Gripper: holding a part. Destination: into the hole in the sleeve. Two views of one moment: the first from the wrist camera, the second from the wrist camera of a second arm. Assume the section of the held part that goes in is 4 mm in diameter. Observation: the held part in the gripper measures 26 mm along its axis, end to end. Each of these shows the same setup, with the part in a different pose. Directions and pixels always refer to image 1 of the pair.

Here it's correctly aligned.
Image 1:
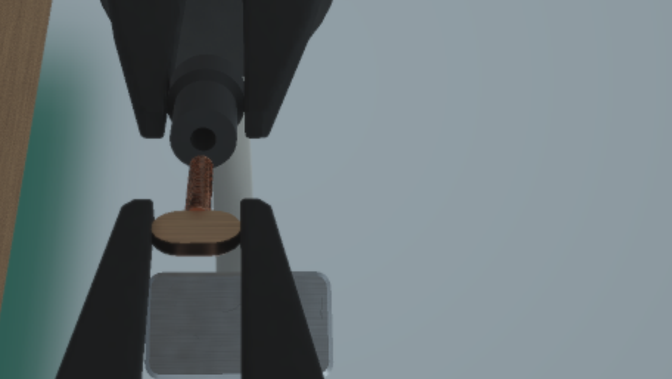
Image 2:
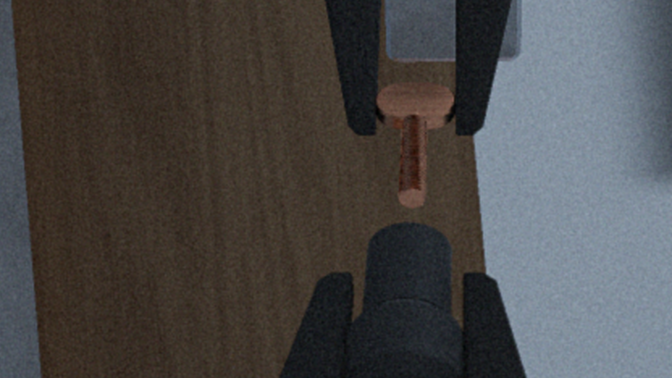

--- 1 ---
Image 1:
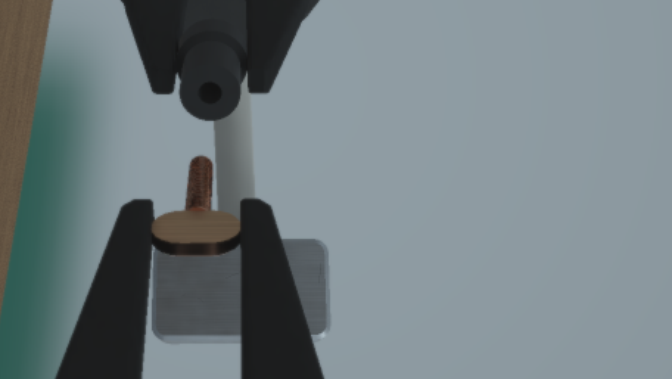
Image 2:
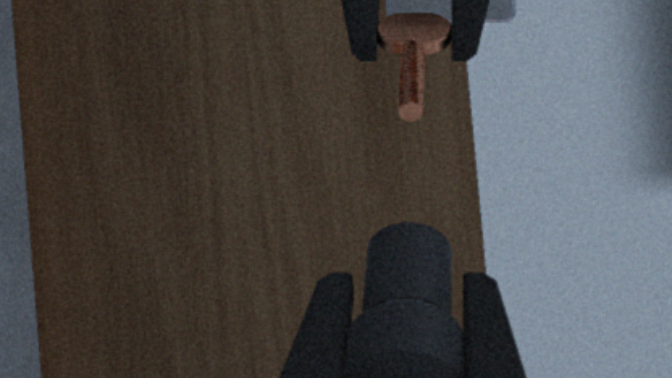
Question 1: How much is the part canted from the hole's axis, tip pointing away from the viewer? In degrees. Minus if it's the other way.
0.0

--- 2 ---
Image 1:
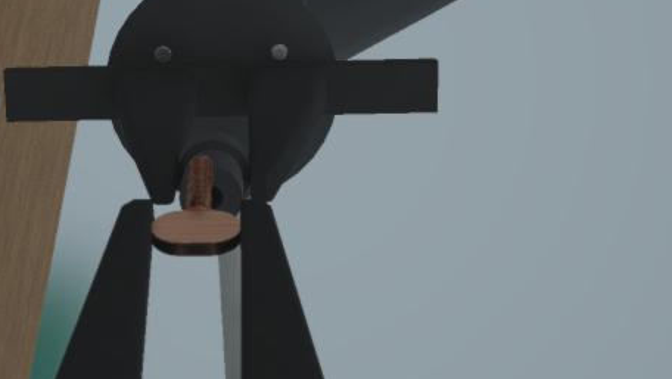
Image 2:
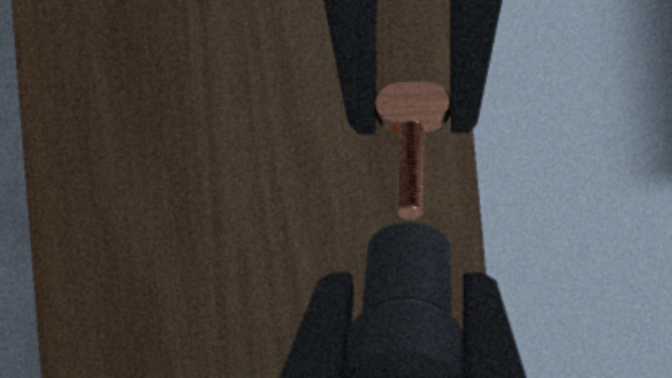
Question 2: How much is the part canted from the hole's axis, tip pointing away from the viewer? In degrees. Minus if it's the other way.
-12.2

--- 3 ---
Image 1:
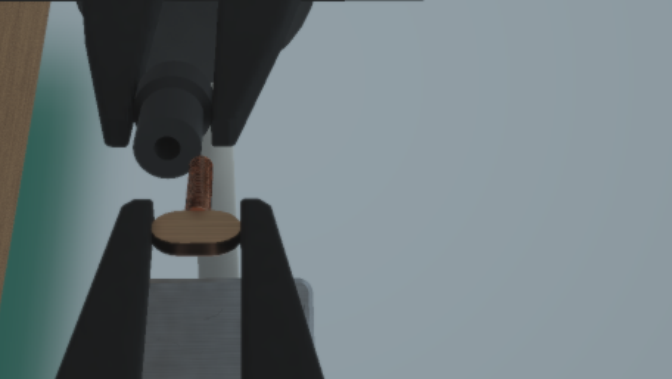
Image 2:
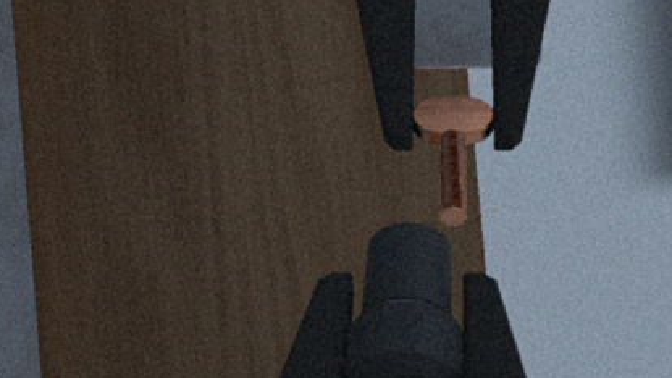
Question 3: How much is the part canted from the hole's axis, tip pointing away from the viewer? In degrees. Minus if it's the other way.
0.0

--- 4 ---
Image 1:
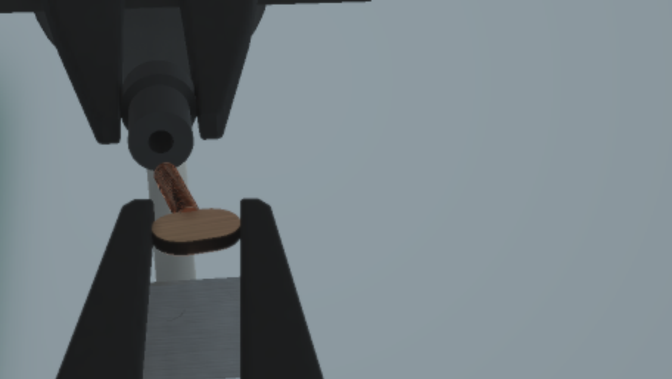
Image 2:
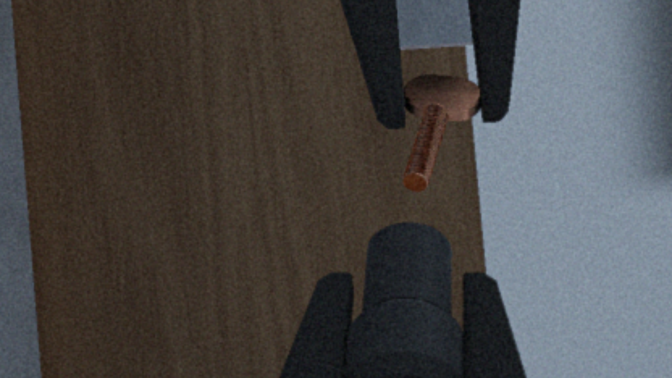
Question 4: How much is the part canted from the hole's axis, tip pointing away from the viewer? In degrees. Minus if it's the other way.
+1.7
